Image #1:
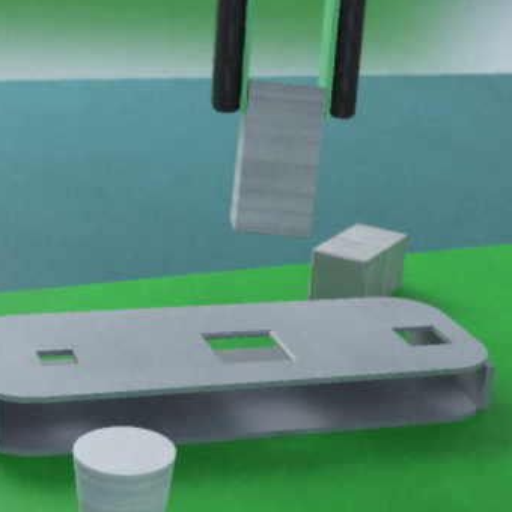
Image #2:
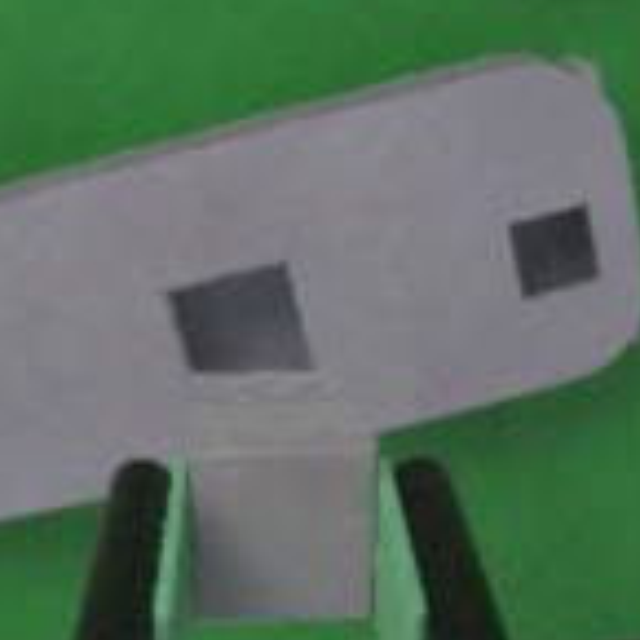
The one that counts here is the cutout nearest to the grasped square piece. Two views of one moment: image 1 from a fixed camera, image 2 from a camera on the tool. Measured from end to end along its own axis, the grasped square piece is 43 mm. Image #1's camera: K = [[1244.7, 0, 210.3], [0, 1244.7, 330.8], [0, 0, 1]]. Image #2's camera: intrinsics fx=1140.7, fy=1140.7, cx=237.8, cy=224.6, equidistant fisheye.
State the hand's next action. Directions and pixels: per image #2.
Swing the grasped square piece's rear end 2° left and 10° away from the camera, pivoting on its tip. Turn it 15° counterclockwise, as seen from its rear end. Move the grasped square piece 3 mm left and 3 mm toward the camera. Then guide it straight in.
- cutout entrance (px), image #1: (247, 346)
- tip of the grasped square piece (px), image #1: (268, 230)
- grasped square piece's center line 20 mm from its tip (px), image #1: (275, 162)
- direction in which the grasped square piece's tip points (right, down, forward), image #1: [-0.10, 0.97, 0.20]
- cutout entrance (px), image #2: (242, 335)
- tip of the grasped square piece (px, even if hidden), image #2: (263, 440)
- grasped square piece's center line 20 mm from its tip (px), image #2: (271, 479)
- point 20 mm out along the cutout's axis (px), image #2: (242, 377)
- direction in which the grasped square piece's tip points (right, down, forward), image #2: [-0.04, -0.08, 1.00]
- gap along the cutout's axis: 38 mm
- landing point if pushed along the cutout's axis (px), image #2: (259, 348)
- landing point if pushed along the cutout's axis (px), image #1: (258, 349)
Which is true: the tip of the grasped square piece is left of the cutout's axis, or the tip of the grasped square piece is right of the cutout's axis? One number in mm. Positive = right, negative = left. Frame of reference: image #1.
3
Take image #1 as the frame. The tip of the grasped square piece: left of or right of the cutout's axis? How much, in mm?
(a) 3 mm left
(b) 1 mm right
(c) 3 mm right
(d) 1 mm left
c
